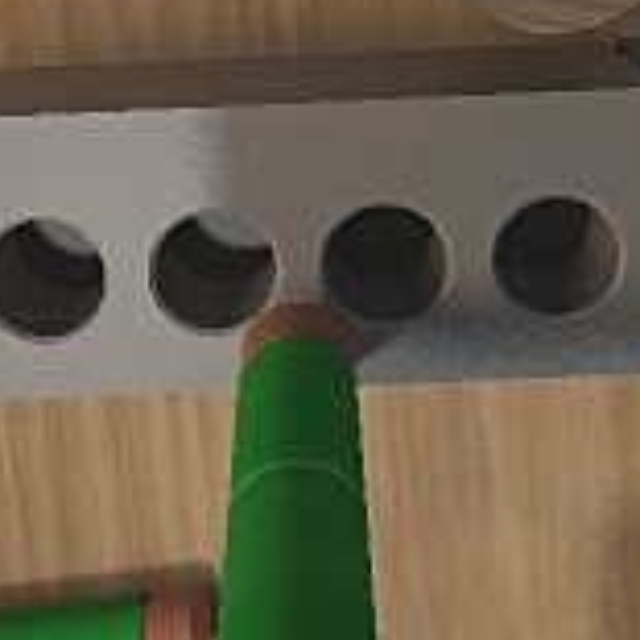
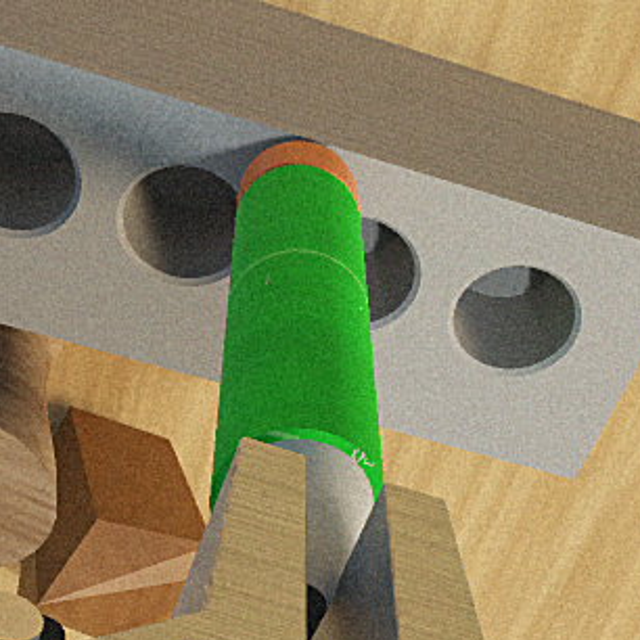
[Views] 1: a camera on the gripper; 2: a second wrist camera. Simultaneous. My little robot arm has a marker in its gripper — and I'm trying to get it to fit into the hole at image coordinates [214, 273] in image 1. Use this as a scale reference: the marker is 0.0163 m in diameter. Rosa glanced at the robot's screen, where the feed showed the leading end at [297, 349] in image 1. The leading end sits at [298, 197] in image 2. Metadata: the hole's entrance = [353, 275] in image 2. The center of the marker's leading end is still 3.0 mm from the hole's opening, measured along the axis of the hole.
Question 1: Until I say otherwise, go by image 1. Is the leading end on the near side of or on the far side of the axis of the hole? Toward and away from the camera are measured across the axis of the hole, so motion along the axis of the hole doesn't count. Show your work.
Image 1: leading end at [297, 349], hole at [214, 273]
Image 2: leading end at [298, 197], hole at [353, 275]
Let g be the gap along the axis, d the offset away from image 1's camera, and s the offset to the right in image 1
s ≈ 13.0 mm
In image 1 it looks 8.1 mm out along the axis: 0.34 g + 0.93 d - 0.1 s = 8.1
In image 2 it looks -10.1 mm out along the axis: 0.52 g - 0.76 d - 0.38 s = -10.1
Solving: g = 3.2 mm, d = 9.0 mm
=> Far side

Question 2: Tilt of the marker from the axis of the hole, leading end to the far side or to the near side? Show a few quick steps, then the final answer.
If it were straight, the marker would be seen about 23° from end-on
It's seen about 31° from end-on
Its tail end leans 31 - 23 = 8° to the far side, so its leading end points to the near side
=> Near side

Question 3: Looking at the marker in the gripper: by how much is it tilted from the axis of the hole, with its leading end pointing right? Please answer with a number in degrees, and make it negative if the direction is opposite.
-1
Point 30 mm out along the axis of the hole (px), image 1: [196, 358]
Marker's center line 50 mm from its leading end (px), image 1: [297, 600]
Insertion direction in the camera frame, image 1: [0.01, -0.19, 0.98]
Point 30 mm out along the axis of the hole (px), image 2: [349, 400]
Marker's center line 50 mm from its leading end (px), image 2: [297, 367]
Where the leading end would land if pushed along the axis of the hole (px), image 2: [299, 187]
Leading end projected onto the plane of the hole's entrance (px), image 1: [297, 341]

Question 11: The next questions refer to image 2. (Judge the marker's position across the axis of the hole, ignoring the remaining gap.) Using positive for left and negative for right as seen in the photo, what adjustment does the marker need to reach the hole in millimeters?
-8.2 mm

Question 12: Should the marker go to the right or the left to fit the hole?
It should go to the right.

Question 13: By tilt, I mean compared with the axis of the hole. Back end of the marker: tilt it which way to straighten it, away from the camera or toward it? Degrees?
Away from the camera, 8°

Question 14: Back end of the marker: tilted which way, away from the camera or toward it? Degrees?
Toward the camera, 8°
